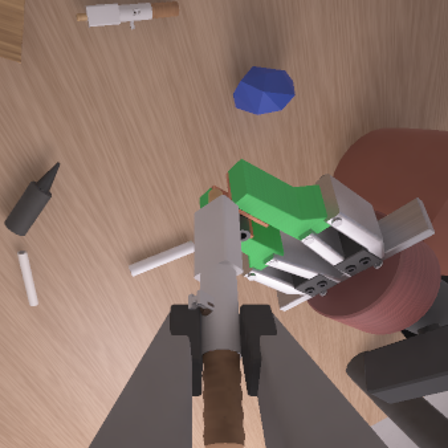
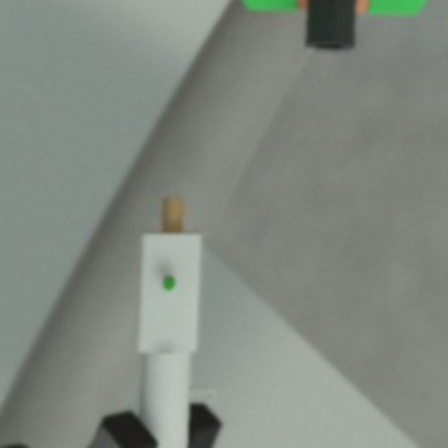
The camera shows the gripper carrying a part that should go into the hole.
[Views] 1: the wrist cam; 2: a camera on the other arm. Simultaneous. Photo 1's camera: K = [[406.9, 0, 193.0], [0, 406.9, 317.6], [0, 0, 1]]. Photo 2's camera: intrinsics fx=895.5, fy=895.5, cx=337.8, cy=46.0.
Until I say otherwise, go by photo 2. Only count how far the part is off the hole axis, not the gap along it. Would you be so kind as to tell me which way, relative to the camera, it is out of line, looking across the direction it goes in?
Away from the camera

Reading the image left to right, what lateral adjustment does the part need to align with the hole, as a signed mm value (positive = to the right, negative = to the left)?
+25.3 mm
